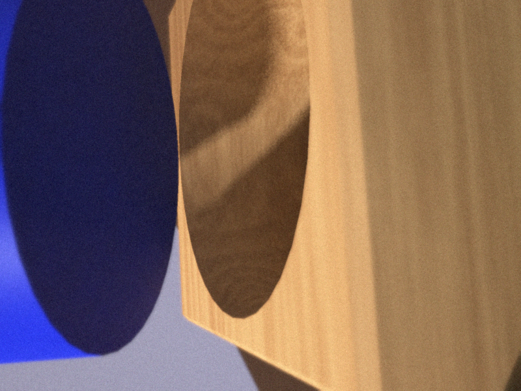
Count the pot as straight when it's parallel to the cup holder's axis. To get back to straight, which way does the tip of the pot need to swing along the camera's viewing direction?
Away from the camera
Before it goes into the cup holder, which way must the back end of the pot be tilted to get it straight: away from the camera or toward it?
The back end must be tilted 30° toward the camera.
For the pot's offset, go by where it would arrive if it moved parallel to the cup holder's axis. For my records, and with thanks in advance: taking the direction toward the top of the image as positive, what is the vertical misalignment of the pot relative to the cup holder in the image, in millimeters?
-5 mm
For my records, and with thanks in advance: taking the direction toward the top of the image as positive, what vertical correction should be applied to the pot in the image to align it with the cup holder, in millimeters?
+5 mm
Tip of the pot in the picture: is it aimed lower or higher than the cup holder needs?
higher
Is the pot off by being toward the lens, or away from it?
Toward the lens, 6 mm.
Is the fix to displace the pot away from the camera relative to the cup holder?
Yes
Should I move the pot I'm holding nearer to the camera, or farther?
I should move it farther.
